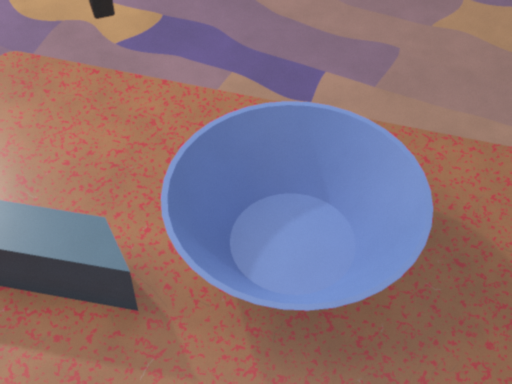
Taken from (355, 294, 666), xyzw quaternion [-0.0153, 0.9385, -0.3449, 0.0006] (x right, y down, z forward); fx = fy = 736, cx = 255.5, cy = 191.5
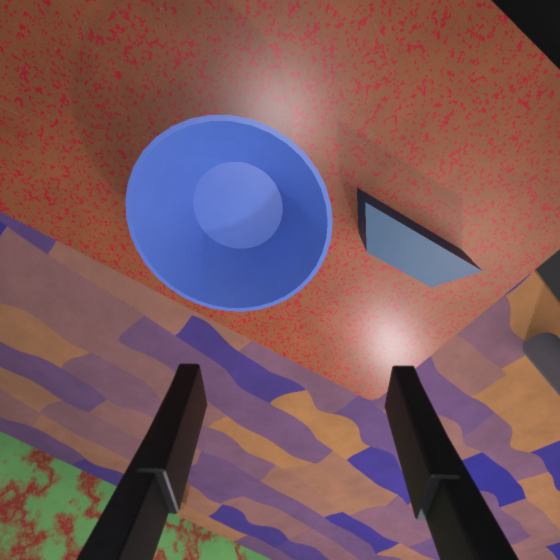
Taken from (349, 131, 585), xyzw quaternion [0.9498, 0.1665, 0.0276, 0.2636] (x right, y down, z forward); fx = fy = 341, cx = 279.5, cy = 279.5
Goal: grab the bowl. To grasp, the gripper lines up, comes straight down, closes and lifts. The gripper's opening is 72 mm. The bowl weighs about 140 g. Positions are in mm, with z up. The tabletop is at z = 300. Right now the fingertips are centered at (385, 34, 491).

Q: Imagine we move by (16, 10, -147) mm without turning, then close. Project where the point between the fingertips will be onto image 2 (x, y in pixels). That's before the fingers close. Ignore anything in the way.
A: (318, 230)

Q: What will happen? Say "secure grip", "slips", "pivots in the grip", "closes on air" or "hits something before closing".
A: pivots in the grip

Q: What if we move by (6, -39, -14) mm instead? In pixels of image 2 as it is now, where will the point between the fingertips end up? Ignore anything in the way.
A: (277, 418)

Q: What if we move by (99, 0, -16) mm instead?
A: (490, 412)

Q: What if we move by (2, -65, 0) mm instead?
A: (251, 474)

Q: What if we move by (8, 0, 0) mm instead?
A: (313, 390)

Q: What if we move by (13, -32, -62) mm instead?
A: (296, 345)

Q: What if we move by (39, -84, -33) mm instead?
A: (306, 449)

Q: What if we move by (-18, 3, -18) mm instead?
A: (257, 338)

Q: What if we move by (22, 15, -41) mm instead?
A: (348, 312)
